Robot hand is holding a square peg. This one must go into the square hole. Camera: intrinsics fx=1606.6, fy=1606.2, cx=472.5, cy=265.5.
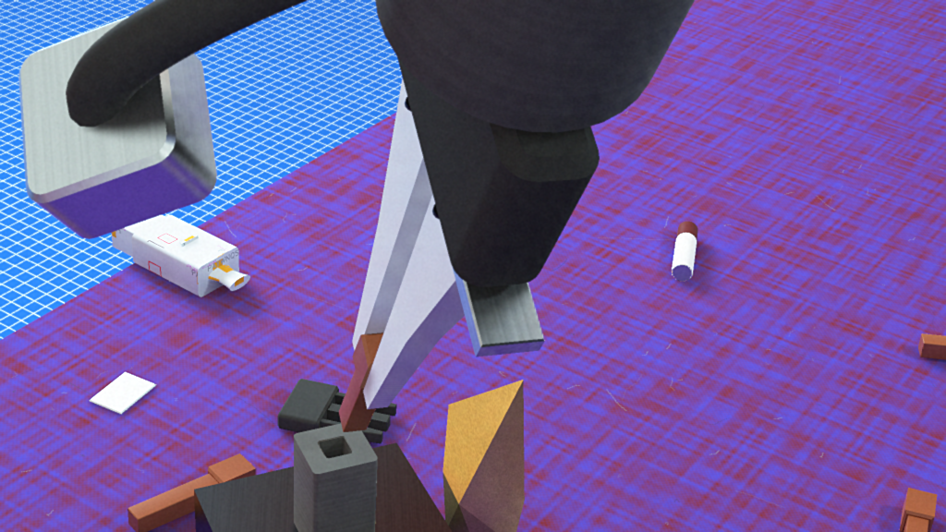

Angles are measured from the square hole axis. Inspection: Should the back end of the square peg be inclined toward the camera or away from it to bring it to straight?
The back end should be inclined 26° away from the camera.
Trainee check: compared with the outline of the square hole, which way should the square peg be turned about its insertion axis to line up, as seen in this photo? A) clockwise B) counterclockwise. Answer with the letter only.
B
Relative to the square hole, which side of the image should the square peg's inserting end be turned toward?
Right
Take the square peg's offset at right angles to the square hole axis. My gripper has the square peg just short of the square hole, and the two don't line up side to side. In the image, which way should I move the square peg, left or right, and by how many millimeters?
Left, 5.8 mm
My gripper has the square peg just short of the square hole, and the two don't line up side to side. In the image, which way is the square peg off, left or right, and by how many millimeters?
Right, 5.8 mm
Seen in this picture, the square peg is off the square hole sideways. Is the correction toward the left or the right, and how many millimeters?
Toward the left, 5.8 mm
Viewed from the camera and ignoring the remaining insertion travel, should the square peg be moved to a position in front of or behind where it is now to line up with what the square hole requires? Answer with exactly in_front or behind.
in_front
